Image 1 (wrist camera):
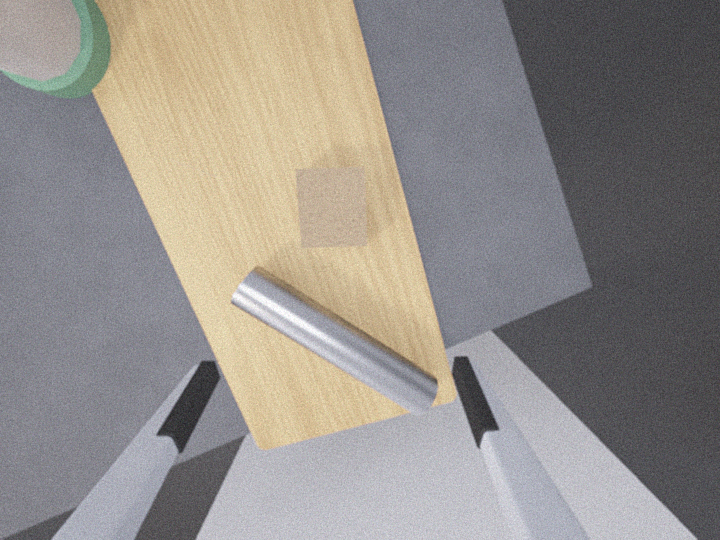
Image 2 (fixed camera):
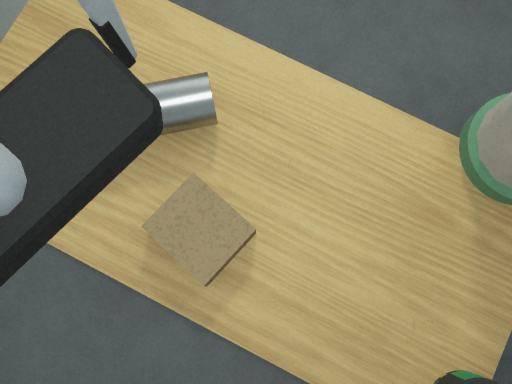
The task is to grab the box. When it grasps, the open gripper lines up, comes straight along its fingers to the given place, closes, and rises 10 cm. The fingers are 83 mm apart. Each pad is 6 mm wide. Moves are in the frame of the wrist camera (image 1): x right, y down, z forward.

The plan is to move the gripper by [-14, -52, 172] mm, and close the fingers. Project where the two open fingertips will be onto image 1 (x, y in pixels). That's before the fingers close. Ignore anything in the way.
[290, 252] and [379, 250]

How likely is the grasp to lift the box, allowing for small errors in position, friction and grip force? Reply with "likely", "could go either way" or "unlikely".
unlikely

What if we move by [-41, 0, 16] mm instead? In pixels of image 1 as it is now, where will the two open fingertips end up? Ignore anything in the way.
[135, 355] and [338, 352]

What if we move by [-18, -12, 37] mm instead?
[218, 317] and [391, 314]
